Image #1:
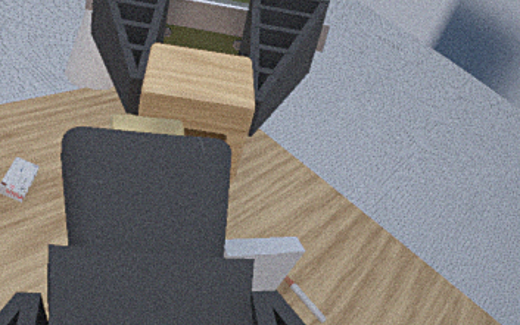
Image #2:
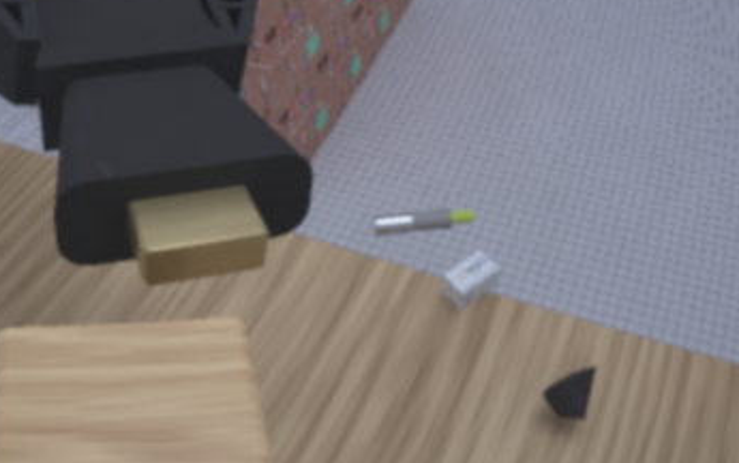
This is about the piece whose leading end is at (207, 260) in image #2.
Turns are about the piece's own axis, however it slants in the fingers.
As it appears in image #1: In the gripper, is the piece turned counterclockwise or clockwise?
clockwise
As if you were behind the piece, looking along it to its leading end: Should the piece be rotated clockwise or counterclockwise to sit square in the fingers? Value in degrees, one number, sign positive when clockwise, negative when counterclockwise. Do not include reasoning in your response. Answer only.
-8
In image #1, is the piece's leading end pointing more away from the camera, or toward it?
away
